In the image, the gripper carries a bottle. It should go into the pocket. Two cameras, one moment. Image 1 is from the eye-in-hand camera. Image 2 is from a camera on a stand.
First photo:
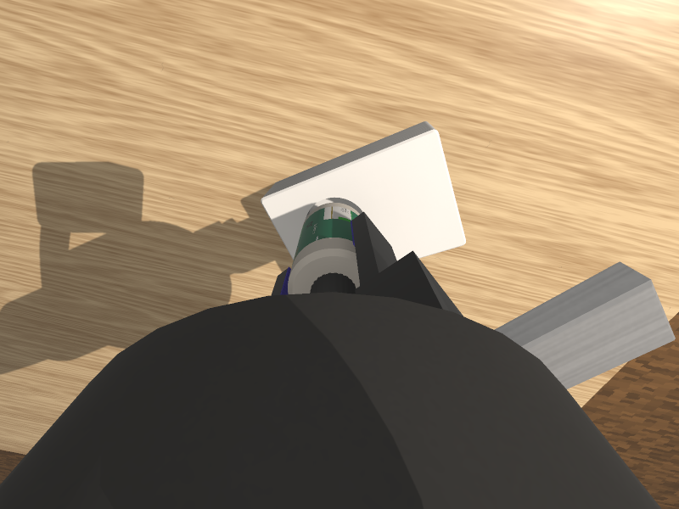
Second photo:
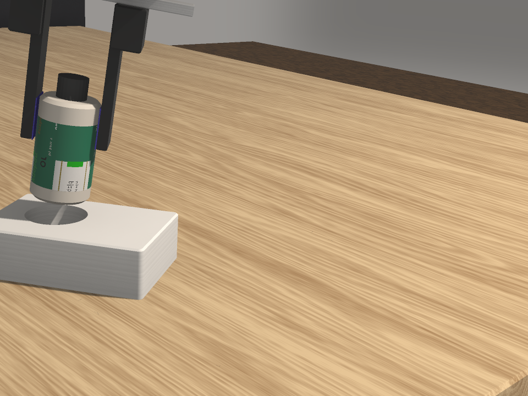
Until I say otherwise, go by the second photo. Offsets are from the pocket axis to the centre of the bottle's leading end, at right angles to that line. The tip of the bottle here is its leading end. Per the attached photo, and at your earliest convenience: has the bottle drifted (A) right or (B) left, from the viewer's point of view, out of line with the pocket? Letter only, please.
A
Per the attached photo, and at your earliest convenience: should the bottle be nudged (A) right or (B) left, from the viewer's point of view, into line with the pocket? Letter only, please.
B
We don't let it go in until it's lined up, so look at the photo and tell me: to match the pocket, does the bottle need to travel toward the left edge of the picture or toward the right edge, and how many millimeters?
Toward the left edge, 2 mm
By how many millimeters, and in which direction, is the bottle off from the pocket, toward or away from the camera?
1 mm away from the camera
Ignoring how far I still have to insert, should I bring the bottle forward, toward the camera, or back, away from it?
I should bring it forward.
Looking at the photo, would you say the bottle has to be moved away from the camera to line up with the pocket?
No
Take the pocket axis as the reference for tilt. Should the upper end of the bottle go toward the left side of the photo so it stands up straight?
Yes
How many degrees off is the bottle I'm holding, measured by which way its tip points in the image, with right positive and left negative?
-6.9°
